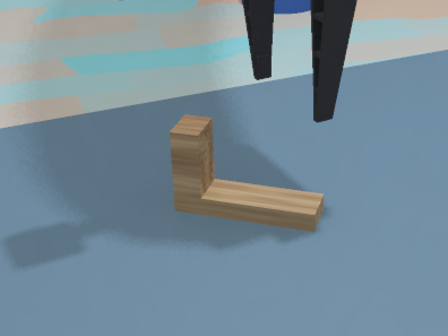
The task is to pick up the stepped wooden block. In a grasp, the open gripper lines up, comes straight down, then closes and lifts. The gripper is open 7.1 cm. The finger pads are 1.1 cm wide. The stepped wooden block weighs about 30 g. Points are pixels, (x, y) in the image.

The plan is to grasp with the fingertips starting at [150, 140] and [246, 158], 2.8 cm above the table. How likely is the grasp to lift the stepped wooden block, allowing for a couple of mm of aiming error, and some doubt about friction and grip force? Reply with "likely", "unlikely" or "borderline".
unlikely
